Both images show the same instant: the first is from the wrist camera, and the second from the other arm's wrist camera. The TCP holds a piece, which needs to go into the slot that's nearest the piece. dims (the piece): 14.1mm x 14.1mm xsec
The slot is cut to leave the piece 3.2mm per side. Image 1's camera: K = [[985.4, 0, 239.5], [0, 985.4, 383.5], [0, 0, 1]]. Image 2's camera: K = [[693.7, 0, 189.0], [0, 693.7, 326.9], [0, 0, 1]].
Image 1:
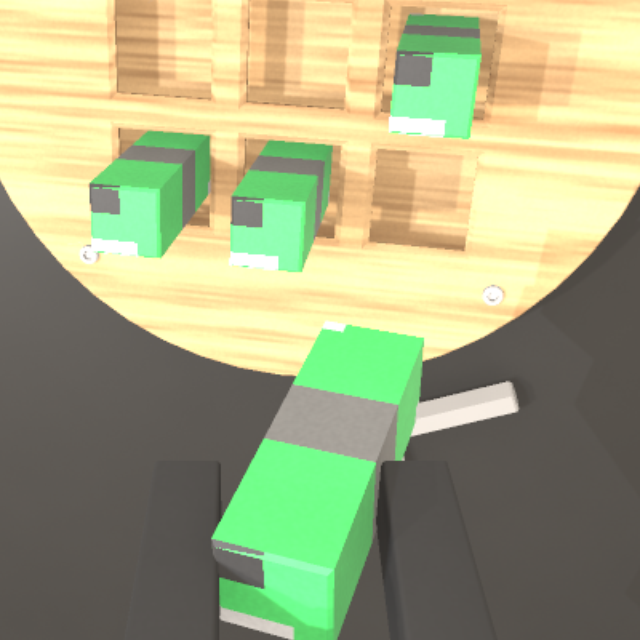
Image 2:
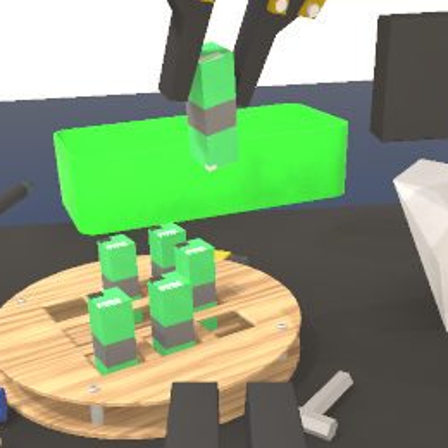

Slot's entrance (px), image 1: (421, 202)
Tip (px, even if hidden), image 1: (373, 366)
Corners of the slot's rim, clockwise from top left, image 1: (377, 149), (478, 157), (464, 252), (368, 243)
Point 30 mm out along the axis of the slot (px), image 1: (415, 252)
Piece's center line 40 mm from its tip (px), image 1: (284, 569)
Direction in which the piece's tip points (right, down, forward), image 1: [0.36, -0.60, 0.71]
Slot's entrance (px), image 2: (226, 321)
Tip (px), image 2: (215, 159)
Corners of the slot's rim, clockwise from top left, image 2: (196, 318), (233, 307), (257, 324), (219, 336)
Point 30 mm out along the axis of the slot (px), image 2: (225, 261)
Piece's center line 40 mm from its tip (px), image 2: (207, 63)
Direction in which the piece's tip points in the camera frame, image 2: [0.09, 0.73, 0.68]
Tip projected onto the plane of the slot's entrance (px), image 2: (220, 324)
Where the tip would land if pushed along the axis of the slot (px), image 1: (403, 203)
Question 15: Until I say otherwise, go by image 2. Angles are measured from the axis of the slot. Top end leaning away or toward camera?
toward
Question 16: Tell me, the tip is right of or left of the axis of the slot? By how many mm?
Left, 3.0 mm
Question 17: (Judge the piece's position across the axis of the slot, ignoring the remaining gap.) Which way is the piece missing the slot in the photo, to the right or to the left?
It's missing it to the left.
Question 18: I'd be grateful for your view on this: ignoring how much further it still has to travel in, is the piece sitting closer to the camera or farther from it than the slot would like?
closer
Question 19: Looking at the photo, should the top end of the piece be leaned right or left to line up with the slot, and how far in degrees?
Right, 2°
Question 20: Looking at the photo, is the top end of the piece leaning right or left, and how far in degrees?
Left, 2°
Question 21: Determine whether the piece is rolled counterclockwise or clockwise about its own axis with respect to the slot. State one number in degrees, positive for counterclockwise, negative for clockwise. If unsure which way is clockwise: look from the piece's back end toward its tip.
1
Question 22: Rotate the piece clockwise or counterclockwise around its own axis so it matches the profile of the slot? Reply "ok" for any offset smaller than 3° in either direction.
ok
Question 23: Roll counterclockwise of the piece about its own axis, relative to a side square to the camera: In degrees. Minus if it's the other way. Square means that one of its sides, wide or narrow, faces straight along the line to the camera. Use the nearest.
31
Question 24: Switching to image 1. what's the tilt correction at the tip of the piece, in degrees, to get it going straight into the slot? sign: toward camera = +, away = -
-12°
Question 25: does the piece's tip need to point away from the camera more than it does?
yes
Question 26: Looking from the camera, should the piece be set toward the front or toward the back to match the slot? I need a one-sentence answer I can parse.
It should be set toward the front.
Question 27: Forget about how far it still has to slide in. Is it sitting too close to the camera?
No
